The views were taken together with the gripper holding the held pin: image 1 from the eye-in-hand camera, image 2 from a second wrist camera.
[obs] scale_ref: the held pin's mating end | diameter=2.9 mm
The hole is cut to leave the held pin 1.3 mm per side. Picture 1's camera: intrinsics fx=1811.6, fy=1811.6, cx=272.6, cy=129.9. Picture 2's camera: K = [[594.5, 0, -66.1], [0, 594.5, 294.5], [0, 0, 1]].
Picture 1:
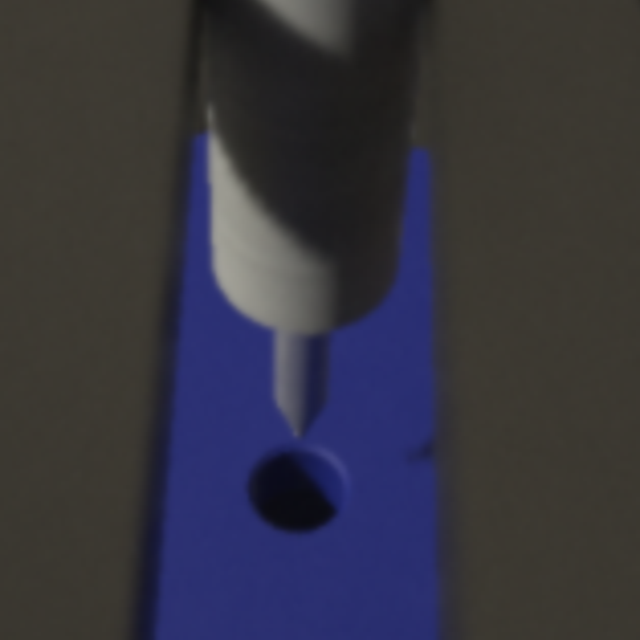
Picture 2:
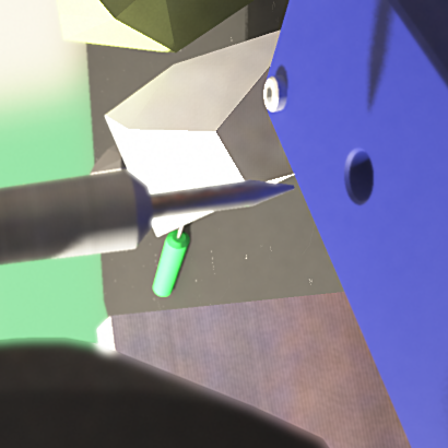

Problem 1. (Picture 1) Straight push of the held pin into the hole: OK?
Yes. It's lined up and straight, so slide it straight in.
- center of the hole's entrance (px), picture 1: [298, 487]
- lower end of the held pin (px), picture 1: [300, 435]
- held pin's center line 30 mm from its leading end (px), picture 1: [312, 86]
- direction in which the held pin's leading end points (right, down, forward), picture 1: [-0.01, 0.64, 0.77]
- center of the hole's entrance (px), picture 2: [358, 176]
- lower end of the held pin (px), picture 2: [293, 187]
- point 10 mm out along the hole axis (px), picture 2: [258, 190]
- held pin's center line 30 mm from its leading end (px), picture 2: [20, 223]
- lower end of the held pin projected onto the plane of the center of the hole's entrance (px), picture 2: [359, 178]
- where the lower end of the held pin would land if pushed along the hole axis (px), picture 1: [298, 491]

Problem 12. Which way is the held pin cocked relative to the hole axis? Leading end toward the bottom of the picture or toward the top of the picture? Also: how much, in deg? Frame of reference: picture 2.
0.0 degrees
